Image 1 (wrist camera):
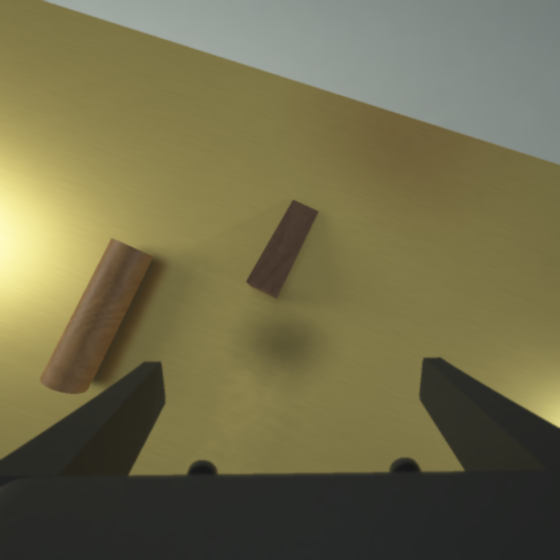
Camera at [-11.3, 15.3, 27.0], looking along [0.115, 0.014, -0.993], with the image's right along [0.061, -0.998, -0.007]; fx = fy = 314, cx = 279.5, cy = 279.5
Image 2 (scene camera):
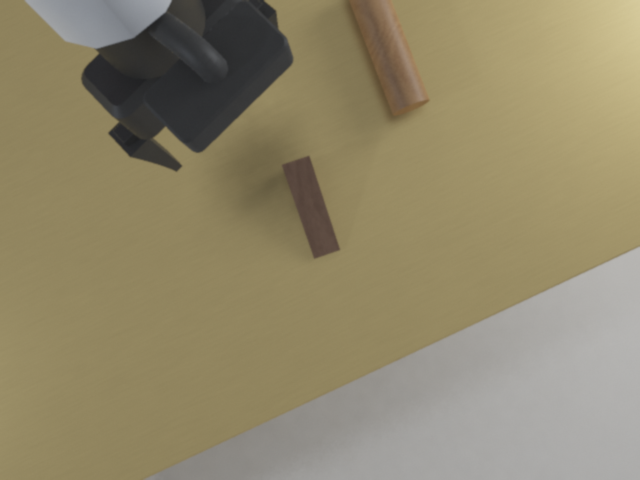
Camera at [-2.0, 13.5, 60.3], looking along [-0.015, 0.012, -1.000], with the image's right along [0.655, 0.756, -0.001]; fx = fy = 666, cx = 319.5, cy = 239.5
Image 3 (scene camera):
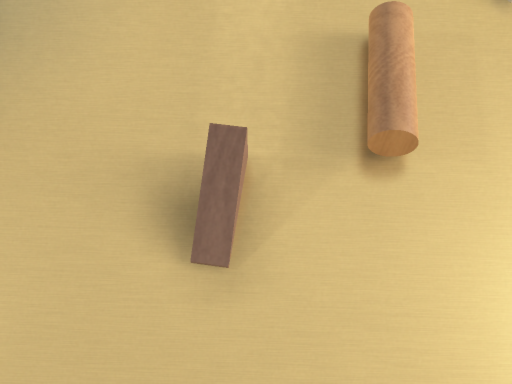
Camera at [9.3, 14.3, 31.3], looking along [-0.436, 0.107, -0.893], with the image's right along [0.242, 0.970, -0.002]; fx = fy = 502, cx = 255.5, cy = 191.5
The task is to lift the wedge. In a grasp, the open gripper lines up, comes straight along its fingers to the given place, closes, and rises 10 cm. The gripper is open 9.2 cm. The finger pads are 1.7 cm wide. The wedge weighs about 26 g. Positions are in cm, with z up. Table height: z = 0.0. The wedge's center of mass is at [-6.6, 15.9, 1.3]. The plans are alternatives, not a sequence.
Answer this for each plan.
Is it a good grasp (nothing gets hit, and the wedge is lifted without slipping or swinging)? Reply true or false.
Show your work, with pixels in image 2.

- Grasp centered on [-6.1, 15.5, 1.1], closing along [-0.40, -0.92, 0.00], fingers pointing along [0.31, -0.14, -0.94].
Open fingertips: [258, 219] and [356, 188]
Their height above the table: 1.1 cm
Way in: clear.
The fingers overlap it by 2.3 cm from their tips.
Width at the pads: 2.4 cm
Once gripped, the pads press on it head-on.
Weight: about 26 g
Center of mass: [307, 196]
The pads can hold that.
Answer: true

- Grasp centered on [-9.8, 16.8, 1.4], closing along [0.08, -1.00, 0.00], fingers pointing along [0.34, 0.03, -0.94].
Open fingertips: [255, 198] and [328, 124]
Their height above the table: 1.4 cm
Way in: clear.
The fingers overlap it by 2.2 cm from their tips.
They meet a corner or a slope.
That's too steep for friction to hold.
Answer: false
